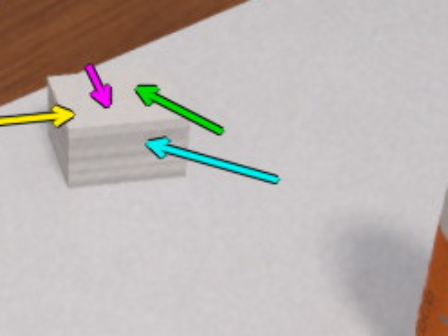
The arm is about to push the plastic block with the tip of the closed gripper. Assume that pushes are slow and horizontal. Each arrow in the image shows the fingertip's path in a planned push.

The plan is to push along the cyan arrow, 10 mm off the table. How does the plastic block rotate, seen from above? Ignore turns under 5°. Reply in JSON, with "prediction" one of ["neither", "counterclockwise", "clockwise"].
{"prediction": "neither"}
